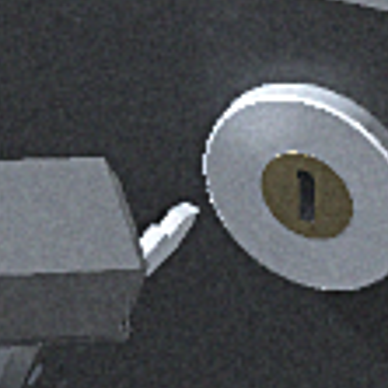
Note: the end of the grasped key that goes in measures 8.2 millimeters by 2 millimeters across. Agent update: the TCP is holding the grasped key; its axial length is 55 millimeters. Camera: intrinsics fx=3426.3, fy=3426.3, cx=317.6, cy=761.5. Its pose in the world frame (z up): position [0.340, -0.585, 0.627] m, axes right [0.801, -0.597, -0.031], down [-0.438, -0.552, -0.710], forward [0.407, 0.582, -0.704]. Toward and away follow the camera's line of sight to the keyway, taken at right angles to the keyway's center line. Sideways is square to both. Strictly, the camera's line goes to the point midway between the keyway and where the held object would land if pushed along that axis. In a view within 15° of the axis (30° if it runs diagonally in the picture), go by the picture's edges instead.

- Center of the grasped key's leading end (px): [189, 212]
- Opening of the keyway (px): [306, 196]
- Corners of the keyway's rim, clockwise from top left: [297, 169], [313, 172], [315, 223], [299, 219]
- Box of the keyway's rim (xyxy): [297, 169, 315, 223]
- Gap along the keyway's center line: 9.1 mm
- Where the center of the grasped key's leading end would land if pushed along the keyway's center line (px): [217, 177]
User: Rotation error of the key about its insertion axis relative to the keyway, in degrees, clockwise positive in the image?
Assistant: +21
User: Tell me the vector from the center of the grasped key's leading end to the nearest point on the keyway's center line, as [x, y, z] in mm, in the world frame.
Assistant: [6.7, -12.1, 0.4]
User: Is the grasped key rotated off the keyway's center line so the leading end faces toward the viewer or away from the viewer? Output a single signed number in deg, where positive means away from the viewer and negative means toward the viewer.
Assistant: 11
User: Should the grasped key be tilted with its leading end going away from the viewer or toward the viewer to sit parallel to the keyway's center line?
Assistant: Toward
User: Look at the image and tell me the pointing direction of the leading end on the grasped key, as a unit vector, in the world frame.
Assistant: [0.84, 0.51, -0.20]
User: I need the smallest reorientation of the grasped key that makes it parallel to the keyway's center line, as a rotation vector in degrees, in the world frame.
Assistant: [6, -10, -2]
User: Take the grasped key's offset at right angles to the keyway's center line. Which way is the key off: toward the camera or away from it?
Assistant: Away from the camera, 7.8 mm.
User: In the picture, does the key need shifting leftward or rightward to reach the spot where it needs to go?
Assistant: It needs shifting rightward.
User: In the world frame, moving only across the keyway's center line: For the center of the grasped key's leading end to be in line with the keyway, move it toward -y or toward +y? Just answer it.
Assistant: -y
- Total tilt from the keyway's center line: 12°
